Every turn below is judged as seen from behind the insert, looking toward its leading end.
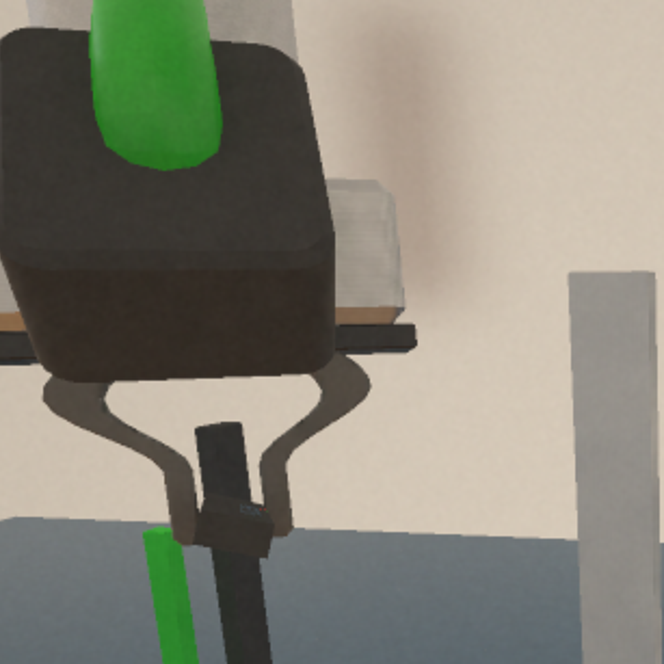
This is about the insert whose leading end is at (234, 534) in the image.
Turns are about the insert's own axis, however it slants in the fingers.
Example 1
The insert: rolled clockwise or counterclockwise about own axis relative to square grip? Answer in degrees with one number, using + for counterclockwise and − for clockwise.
+18
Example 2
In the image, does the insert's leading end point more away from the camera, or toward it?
toward
